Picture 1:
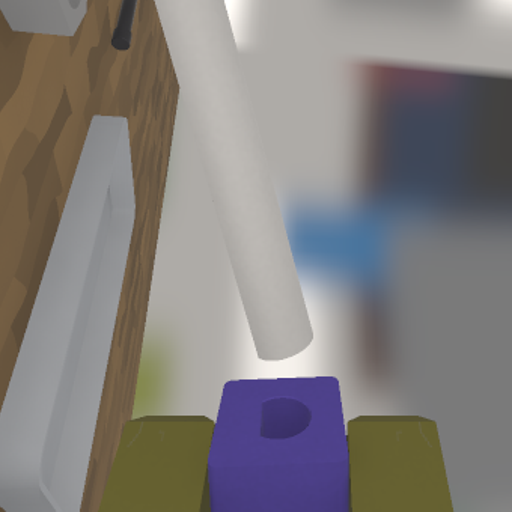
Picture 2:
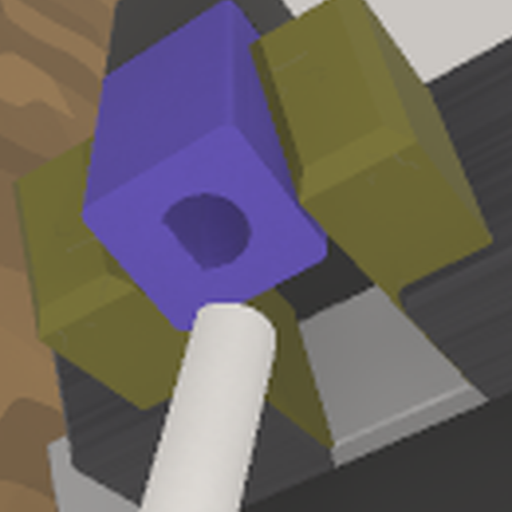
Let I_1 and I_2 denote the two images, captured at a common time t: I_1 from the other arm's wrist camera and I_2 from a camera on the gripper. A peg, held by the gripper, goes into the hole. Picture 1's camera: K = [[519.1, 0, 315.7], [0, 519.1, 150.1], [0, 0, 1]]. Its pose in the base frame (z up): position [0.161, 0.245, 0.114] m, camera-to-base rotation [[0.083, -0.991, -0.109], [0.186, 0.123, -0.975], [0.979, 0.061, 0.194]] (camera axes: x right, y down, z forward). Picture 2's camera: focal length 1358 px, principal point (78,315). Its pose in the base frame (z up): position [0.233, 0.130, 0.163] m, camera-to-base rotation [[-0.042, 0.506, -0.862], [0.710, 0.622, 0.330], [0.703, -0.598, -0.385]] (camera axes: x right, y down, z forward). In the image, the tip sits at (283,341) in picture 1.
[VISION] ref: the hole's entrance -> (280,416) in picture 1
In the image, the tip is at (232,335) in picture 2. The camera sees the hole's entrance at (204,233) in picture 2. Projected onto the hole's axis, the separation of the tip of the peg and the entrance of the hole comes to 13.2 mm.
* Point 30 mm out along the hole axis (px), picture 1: (273,210)
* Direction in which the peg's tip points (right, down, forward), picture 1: [0.24, 0.95, 0.18]
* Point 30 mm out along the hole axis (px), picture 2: (199,443)
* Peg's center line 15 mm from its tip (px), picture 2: (199,462)
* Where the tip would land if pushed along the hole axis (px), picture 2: (231,252)
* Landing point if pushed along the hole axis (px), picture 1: (286,432)
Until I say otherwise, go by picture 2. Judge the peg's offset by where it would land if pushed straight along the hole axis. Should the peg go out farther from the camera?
No
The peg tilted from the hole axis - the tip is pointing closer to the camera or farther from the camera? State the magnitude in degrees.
Closer, 7 deg
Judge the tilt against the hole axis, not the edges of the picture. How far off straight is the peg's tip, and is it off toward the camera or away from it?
7°, toward the camera
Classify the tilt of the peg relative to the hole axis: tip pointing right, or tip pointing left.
Right
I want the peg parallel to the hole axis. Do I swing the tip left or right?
Left
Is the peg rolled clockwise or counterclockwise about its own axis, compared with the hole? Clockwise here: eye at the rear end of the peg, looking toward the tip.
Clockwise
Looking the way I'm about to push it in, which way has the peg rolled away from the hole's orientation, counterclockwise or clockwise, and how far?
Clockwise, 19°.
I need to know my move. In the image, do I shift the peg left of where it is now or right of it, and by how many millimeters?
Left of it, 2.6 mm
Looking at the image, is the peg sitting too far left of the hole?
No
